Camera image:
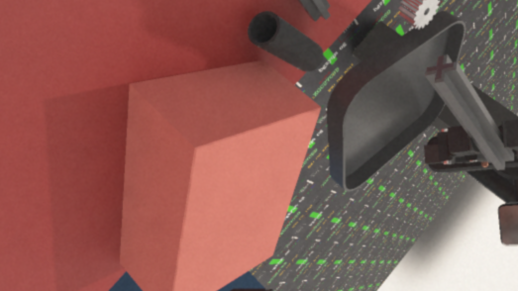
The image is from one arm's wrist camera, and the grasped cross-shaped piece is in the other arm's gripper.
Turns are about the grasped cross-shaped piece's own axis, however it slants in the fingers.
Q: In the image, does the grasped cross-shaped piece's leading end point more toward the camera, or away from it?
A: toward
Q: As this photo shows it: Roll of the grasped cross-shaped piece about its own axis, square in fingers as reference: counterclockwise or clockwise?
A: clockwise
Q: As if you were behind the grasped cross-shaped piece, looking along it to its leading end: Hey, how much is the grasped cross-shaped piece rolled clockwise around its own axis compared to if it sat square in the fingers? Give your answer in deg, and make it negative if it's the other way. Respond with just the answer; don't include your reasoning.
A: -4
